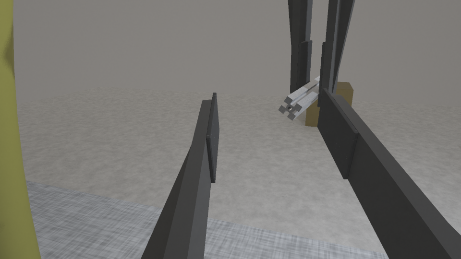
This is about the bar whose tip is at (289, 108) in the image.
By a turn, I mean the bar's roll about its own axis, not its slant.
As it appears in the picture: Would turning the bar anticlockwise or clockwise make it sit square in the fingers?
Anticlockwise
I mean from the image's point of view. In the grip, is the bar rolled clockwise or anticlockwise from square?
Clockwise
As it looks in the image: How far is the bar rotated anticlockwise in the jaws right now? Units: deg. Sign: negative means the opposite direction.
-31
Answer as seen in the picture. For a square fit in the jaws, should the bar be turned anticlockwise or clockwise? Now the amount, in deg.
31 deg anticlockwise
